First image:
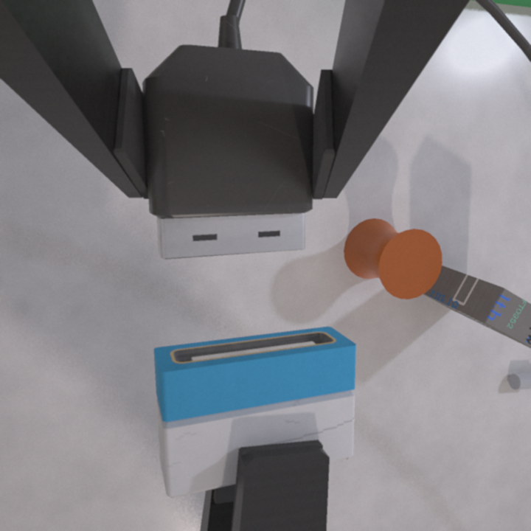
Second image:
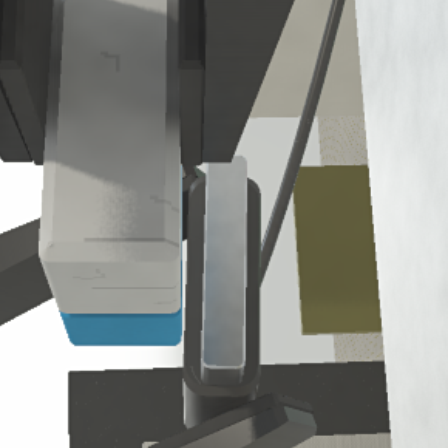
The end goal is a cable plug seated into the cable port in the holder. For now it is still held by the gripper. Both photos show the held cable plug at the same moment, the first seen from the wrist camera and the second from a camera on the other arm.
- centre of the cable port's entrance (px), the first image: [255, 346]
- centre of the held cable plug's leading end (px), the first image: [234, 252]
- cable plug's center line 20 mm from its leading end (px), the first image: [232, 150]
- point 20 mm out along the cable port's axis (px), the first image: [254, 240]
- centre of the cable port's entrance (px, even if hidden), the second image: [129, 193]
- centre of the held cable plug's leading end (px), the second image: [225, 256]
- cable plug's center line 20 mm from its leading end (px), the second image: [220, 311]
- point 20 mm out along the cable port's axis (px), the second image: [137, 262]
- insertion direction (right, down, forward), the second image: [0.00, -0.36, -0.93]
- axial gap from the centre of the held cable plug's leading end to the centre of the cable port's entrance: 16.0 mm
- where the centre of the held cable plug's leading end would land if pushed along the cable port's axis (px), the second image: [229, 199]
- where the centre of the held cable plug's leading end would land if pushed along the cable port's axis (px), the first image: [236, 328]
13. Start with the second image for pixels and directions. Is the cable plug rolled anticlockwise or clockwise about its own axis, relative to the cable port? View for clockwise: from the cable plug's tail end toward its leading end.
anticlockwise
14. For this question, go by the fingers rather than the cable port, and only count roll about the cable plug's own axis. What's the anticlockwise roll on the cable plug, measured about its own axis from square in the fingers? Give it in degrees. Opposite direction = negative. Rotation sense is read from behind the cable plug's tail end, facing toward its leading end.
20.1
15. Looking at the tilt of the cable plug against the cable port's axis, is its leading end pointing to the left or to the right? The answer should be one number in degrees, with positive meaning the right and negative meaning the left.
0.0
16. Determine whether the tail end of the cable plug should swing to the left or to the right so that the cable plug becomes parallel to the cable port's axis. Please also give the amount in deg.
0.0°
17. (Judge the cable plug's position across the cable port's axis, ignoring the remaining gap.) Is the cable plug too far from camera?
No
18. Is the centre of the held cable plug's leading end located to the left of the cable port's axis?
no
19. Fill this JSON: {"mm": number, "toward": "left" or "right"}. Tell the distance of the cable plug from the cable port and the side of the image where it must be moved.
{"mm": 11.3, "toward": "left"}
